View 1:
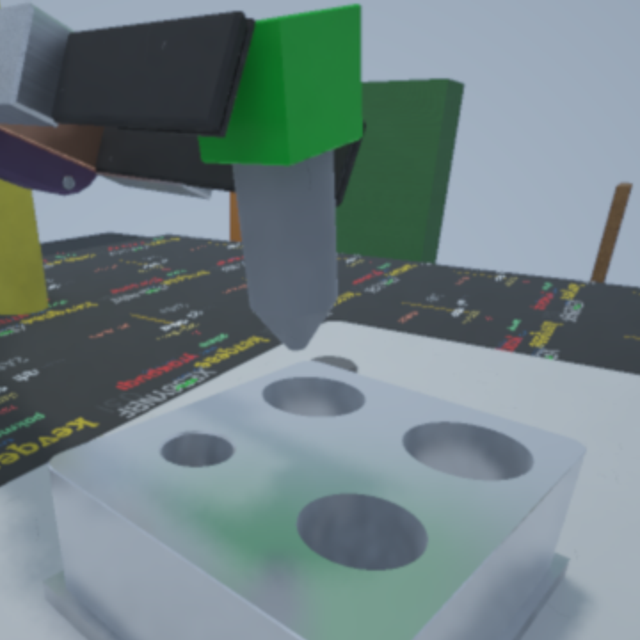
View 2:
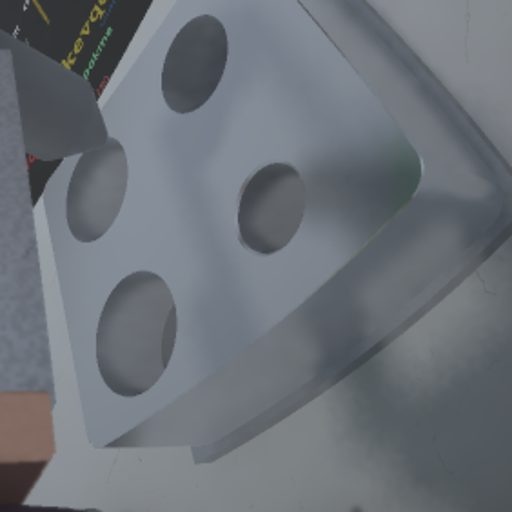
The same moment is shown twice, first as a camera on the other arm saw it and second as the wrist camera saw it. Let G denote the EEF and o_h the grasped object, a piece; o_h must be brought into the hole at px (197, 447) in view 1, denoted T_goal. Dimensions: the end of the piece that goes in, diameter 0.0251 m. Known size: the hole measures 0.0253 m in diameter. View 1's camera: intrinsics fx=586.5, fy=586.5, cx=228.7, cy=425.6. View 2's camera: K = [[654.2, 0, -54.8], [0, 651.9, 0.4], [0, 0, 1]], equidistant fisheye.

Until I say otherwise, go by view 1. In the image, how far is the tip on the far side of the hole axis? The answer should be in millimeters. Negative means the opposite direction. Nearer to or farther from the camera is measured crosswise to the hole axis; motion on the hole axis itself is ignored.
-9

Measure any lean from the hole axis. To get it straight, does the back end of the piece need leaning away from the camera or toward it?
Away from the camera

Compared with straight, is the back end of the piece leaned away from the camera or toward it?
Toward the camera

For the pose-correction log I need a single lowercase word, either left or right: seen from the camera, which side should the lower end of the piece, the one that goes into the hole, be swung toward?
left

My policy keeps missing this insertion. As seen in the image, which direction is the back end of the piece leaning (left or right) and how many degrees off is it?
Left, 8.0 degrees
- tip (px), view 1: [296, 346]
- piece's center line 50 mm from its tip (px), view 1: [282, 168]
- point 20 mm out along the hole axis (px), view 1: [196, 394]
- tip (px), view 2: [100, 138]
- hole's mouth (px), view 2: [268, 207]
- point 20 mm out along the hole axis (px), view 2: [217, 195]
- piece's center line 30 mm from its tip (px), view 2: [19, 95]
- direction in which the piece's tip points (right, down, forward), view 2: [0.81, 0.48, 0.33]
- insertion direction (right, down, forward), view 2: [0.92, 0.32, 0.24]
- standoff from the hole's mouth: 40 mm
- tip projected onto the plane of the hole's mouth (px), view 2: [204, 167]
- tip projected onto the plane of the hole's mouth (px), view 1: [289, 463]

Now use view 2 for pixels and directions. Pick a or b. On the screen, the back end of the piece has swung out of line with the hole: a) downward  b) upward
b

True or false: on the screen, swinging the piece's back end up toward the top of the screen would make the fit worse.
True
